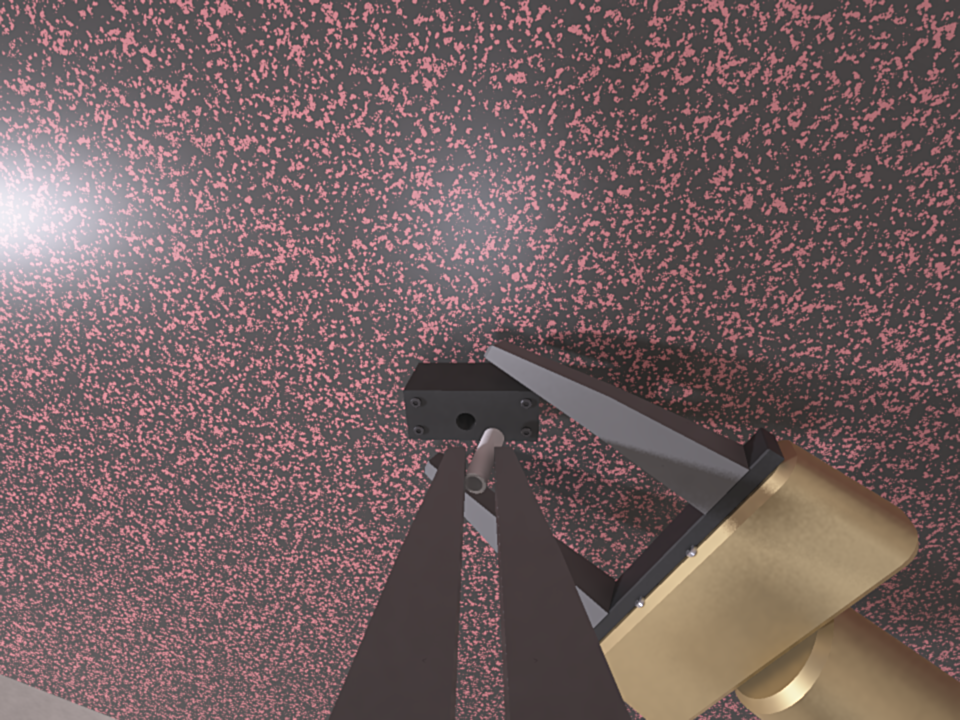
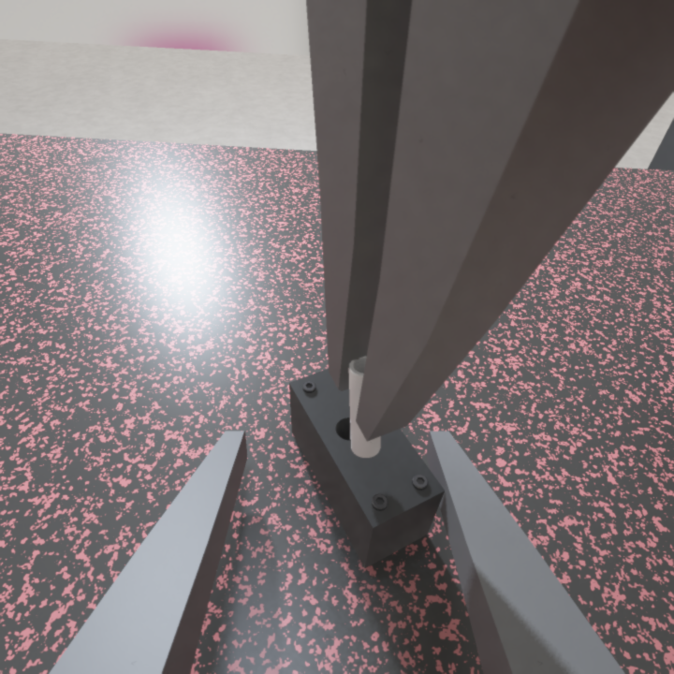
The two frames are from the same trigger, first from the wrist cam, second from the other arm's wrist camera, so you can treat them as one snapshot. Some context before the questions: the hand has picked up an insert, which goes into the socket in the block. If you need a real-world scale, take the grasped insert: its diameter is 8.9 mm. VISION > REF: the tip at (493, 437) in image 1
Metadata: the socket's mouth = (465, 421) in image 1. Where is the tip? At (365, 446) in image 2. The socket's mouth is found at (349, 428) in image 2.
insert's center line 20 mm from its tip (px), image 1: (482, 465)
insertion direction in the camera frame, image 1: [0.09, -0.39, 0.92]
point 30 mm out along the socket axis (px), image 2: (354, 369)
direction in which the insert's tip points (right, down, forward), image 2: [0.04, 0.81, 0.58]
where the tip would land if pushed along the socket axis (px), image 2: (363, 462)
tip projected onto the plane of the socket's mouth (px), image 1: (495, 425)
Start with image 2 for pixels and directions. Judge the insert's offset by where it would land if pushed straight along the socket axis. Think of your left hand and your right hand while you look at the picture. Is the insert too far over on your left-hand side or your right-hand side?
It's too far over on the right-hand side.
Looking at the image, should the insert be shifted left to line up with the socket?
Yes
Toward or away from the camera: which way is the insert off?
Toward the camera
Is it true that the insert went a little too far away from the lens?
No
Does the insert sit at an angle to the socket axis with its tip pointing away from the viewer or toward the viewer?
toward
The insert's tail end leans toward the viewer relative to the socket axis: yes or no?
no
